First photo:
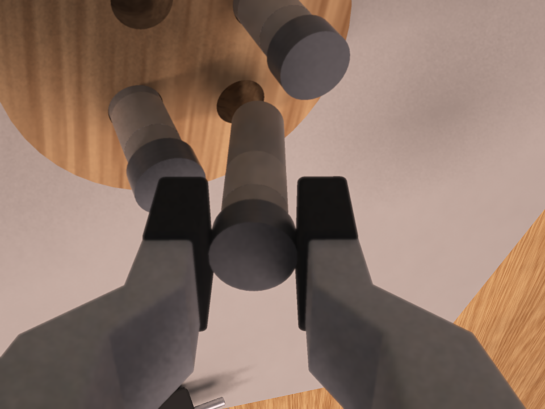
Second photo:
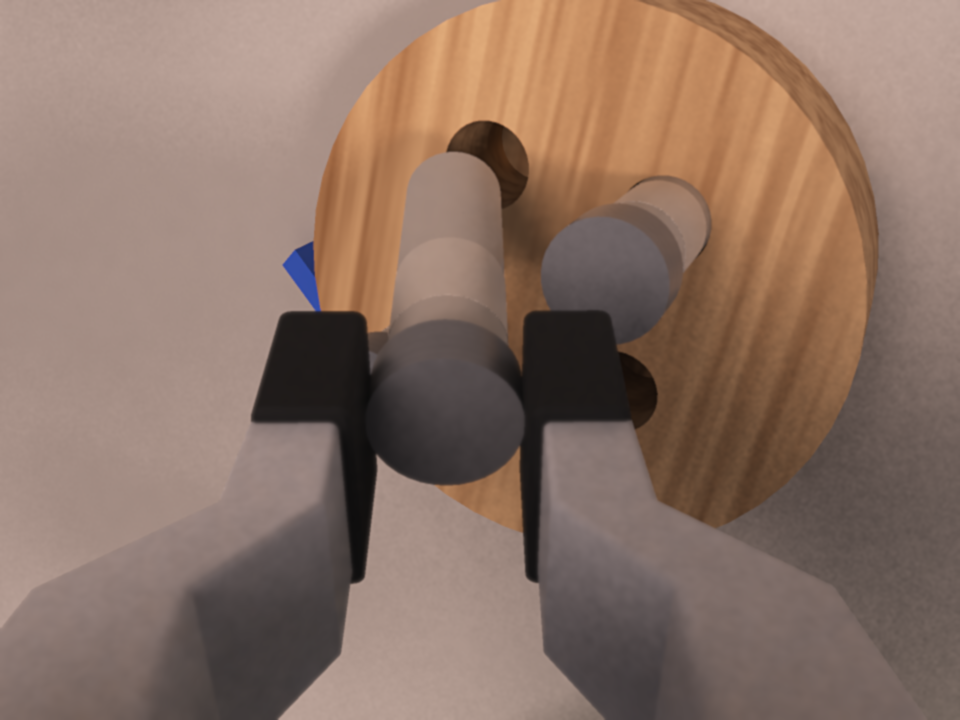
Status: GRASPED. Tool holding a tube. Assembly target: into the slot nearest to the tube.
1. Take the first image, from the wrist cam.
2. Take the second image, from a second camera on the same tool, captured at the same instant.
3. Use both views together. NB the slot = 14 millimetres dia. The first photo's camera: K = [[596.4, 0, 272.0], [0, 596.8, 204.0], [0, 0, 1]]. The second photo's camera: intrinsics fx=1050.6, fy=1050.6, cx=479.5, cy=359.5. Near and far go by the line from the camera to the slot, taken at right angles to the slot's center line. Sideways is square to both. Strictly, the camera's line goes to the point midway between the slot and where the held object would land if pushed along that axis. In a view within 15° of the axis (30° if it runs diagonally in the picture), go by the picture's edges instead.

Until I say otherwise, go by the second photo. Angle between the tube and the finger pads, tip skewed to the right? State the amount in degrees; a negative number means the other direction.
0

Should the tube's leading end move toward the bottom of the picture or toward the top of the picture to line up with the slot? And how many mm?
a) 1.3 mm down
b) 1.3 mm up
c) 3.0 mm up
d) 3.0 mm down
b

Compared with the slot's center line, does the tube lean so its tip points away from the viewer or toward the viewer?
away

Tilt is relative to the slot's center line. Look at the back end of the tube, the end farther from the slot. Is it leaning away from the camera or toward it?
Toward it

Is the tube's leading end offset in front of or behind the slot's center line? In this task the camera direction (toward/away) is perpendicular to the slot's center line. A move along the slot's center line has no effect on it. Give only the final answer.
behind
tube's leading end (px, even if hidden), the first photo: [257, 123]
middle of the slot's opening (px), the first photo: [240, 102]
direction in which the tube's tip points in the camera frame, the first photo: [0.00, -0.56, 0.83]
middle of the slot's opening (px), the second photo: [486, 166]
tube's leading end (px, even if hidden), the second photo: [453, 192]
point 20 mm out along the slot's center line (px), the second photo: [430, 193]
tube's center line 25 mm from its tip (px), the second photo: [450, 279]
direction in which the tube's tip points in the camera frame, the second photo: [0.00, -0.56, 0.83]
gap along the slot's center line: 12.1 mm
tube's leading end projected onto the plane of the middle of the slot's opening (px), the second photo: [485, 176]
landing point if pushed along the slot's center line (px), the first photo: [240, 97]
